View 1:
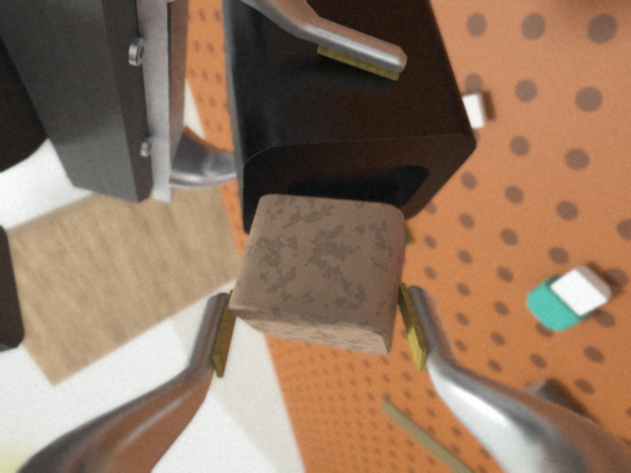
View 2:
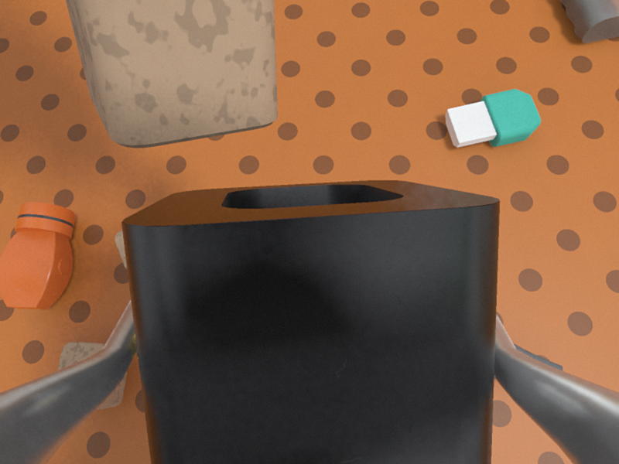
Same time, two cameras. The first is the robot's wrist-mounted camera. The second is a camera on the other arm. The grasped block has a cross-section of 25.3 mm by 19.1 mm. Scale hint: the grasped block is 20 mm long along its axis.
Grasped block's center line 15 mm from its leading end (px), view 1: (318, 301)
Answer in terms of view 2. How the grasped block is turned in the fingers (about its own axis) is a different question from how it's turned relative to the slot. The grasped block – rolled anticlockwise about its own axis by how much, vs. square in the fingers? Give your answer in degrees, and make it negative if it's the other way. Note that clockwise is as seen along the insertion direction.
11
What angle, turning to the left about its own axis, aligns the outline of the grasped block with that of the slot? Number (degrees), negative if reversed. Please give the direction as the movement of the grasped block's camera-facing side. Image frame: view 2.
21
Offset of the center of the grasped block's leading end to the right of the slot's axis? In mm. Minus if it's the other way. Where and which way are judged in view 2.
-17.2
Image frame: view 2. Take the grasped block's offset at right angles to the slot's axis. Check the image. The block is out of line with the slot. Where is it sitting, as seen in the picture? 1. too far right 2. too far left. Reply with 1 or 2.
2
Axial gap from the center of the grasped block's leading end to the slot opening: 12.9 mm
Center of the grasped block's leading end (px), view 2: (179, 108)
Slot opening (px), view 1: (353, 195)
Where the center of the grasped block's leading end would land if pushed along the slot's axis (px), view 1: (323, 160)
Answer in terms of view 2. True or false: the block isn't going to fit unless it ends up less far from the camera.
False
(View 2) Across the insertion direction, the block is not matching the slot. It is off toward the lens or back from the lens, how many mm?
Toward the lens, 9.9 mm.
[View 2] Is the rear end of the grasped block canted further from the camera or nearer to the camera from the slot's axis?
Nearer
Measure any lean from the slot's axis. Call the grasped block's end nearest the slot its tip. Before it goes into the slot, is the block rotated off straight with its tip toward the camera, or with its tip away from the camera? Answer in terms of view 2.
It's rotated with its tip away from the camera.
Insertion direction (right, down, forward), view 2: [0.04, 0.98, 0.18]
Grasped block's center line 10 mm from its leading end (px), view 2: (166, 24)
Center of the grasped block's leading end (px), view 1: (335, 222)
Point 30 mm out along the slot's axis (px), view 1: (380, 325)
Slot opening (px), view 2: (305, 193)
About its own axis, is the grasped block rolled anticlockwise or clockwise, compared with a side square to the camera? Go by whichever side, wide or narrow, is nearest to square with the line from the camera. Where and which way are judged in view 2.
Anticlockwise
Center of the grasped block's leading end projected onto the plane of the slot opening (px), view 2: (188, 207)
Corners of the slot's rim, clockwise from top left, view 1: (290, 173), (439, 162), (400, 212), (280, 224)
